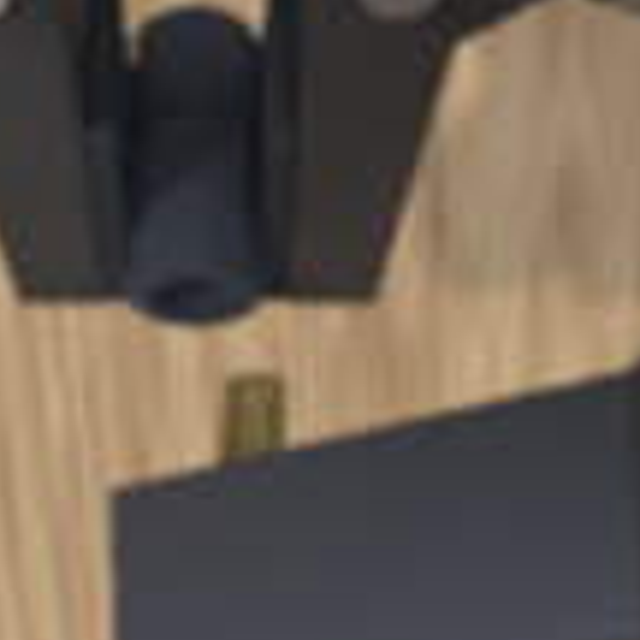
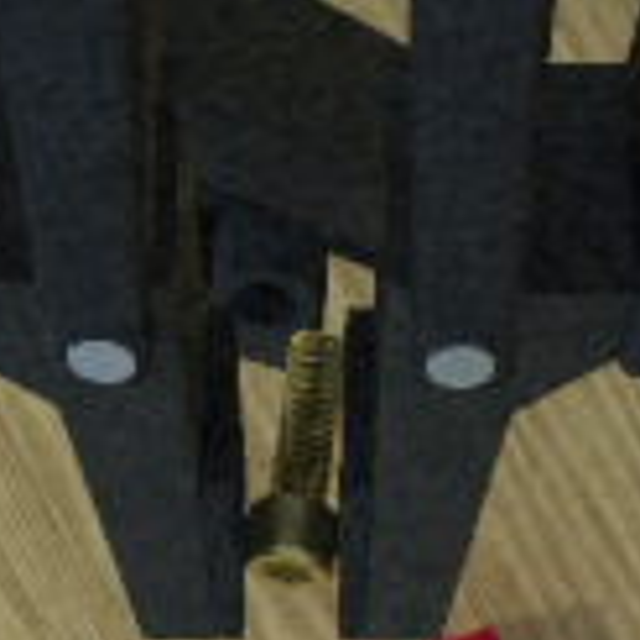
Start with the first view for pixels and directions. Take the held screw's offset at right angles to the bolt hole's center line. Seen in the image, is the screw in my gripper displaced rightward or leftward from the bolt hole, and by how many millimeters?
Rightward, 5 mm

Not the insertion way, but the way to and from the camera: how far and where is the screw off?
4 mm too far from the camera
